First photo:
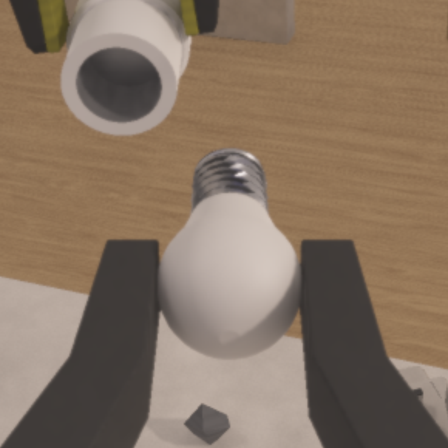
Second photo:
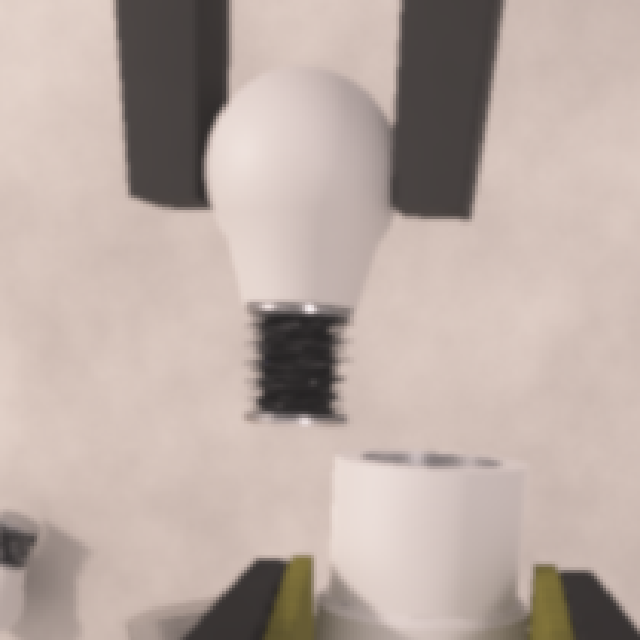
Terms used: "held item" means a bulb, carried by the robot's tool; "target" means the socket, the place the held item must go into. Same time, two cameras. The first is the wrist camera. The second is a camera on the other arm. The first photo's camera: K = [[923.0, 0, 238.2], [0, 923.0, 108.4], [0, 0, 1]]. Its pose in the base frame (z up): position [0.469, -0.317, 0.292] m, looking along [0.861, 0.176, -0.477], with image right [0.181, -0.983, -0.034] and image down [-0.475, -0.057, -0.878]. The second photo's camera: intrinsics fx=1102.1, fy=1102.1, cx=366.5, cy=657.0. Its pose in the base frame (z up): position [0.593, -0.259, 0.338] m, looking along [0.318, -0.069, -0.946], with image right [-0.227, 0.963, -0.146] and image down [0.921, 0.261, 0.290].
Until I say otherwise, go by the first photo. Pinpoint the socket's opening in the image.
[119, 85]
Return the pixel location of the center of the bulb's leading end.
[229, 176]
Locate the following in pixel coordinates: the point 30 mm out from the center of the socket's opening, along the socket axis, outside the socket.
[96, 180]
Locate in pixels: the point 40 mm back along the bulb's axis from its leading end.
[229, 335]
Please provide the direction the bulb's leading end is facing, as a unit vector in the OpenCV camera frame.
[-0.01, -0.54, 0.84]
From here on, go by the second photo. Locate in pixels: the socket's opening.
[431, 459]
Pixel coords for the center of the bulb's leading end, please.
[295, 422]
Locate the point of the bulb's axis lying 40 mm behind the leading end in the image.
[308, 77]
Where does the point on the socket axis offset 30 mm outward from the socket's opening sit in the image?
[452, 158]
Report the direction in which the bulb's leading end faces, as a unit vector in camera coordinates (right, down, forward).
[-0.05, 0.97, 0.23]
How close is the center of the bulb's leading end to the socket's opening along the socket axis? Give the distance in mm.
1.5 mm
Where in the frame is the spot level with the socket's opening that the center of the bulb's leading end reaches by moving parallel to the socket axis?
[295, 435]
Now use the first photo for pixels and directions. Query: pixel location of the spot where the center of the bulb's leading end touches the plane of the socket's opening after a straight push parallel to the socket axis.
[229, 171]
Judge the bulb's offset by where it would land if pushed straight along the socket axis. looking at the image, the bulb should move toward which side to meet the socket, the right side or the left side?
the left side
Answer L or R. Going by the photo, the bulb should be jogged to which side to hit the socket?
L
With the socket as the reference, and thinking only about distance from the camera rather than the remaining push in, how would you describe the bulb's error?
Further from the camera than the target
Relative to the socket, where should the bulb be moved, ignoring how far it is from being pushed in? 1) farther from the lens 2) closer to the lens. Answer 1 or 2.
2
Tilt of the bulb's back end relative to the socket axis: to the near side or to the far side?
Far side
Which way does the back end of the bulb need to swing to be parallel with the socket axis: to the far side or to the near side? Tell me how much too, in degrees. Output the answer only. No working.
Near side, 3°
